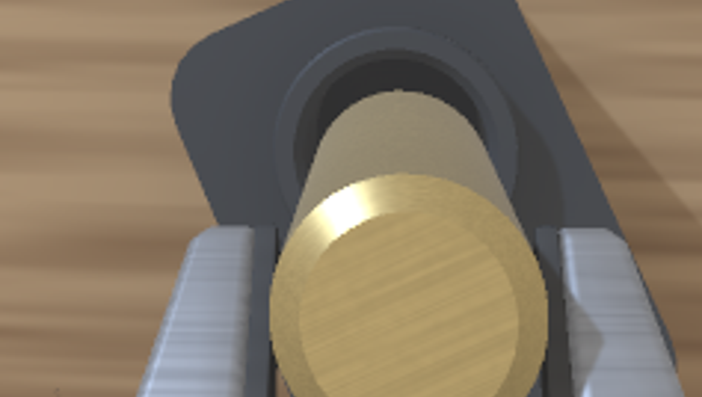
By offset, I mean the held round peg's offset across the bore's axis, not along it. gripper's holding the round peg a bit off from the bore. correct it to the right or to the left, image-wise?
to the left
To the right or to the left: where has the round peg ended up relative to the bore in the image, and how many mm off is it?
To the right, 0.7 mm
